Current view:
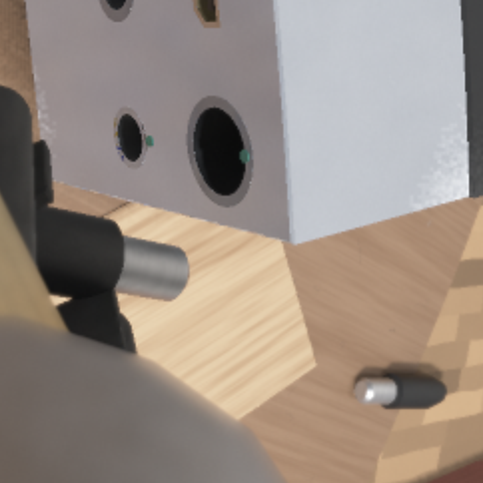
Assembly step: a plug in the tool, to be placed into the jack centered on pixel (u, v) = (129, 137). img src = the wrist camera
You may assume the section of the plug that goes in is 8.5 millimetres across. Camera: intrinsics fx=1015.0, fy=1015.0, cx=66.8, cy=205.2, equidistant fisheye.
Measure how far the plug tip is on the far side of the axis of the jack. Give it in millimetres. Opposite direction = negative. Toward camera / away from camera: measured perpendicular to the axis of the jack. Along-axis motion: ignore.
-28.8

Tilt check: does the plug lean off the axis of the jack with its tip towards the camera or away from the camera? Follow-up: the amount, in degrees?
Away, 6.0 deg

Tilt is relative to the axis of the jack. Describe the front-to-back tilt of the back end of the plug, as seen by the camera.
Leaning toward the camera
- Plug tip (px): [178, 274]
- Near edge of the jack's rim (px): [141, 133]
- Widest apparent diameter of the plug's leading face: 39 px
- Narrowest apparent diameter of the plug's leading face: 23 px
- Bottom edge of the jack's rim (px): [135, 161]
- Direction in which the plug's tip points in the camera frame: [0.86, 0.18, 0.48]
